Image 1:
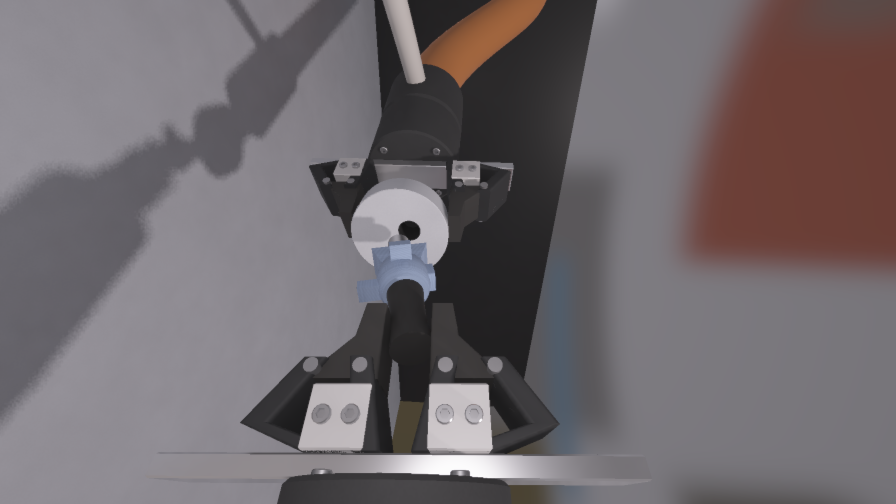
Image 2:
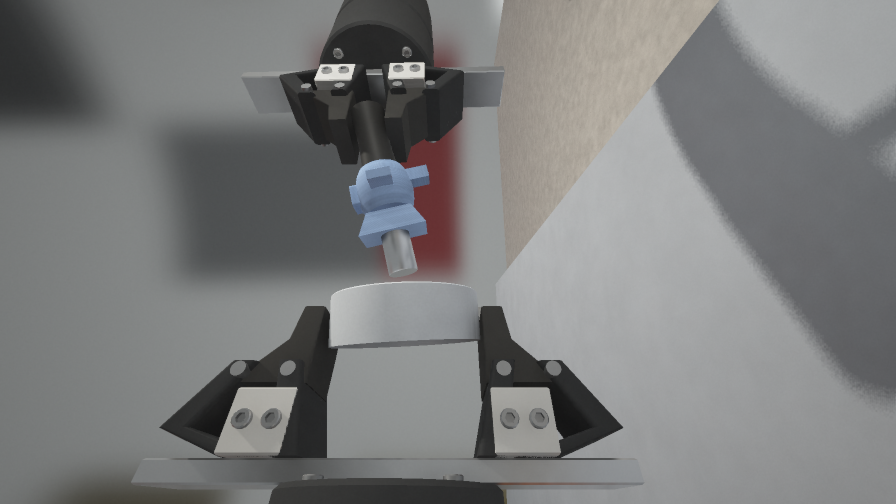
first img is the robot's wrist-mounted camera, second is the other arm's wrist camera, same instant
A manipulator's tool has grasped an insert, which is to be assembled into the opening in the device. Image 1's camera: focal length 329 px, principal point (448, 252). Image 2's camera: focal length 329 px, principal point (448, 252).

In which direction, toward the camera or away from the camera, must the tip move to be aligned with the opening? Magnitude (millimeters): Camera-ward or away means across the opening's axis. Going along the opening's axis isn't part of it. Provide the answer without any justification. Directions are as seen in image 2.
Toward, 2.1 mm

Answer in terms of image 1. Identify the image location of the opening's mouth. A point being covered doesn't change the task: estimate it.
(409, 230)

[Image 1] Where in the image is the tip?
(398, 243)

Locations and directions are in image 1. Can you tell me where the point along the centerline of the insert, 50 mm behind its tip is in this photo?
(406, 299)

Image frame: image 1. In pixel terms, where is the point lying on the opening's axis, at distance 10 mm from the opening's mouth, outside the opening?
(407, 239)

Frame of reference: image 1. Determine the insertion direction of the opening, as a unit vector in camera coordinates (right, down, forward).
[0.01, -0.51, 0.86]

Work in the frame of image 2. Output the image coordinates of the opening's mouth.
(390, 296)

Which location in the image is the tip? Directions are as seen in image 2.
(403, 272)

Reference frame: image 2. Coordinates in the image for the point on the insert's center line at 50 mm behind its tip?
(379, 164)

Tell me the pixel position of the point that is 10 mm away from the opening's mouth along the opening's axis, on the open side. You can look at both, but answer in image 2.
(390, 270)

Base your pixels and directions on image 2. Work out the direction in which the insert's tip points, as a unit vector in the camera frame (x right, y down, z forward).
[0.25, 0.93, -0.27]

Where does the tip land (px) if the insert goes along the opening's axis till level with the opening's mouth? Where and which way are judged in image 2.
(404, 296)

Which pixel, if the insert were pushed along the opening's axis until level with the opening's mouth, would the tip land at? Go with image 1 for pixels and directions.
(401, 235)

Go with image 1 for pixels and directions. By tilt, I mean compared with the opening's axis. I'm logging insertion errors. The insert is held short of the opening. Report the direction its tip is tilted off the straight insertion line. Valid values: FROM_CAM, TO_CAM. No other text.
FROM_CAM
